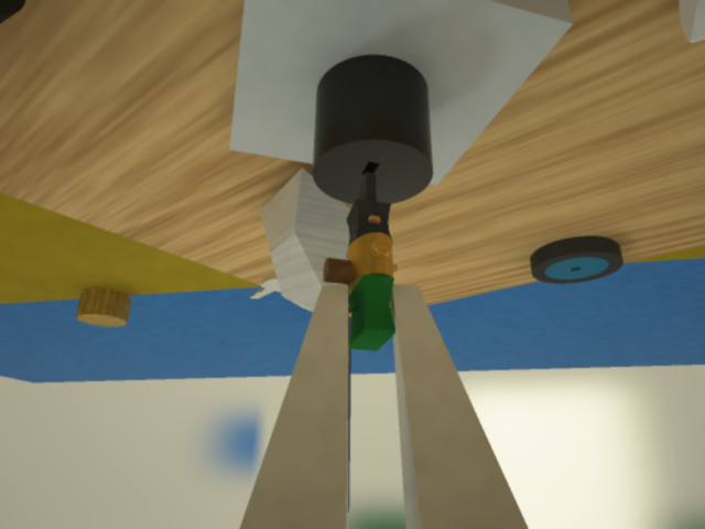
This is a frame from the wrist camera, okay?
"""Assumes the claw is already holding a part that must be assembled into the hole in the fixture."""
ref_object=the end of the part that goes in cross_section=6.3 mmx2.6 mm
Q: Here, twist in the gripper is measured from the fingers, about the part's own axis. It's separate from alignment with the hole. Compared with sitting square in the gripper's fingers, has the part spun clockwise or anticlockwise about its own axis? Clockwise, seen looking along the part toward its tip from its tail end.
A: Clockwise
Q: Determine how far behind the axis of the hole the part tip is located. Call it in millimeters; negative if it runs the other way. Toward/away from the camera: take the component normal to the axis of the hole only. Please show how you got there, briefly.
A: Tip at (367, 179), hole at (370, 169)
Gap along the axis ≈ 10.0 mm
Pushed straight in, it lands at (367, 148)
Its miss has a component of 21.0 px toward the viewer
Scale that way ≈ 2.06 px/mm
Offset = 21.0 / 2.06 = 10.2 mm
Answer: -10.2
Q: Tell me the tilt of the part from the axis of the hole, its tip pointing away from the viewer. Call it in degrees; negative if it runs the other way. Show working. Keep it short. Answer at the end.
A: Tip at (367, 179)
30 mm back along its center line: (369, 282)
If it were straight, that would be at (367, 286)
The difference has a component of 3.5 px toward the viewer
At about 1.45 px/mm, that's 3.5 / 1.45 = 2.4 mm
Its tail end leans asin(2.4 / 30) = 5° that way, so its tip points away from the viewer
Answer: 5
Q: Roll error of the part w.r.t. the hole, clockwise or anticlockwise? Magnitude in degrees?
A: 1° anticlockwise
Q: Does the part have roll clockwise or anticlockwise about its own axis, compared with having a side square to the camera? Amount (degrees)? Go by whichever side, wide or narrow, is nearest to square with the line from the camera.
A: 17° clockwise
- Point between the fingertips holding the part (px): (369, 290)
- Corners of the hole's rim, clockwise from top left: (368, 161), (380, 163), (372, 176), (361, 174)
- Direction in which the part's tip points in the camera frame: [0.00, -0.89, 0.46]
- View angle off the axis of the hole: 57°
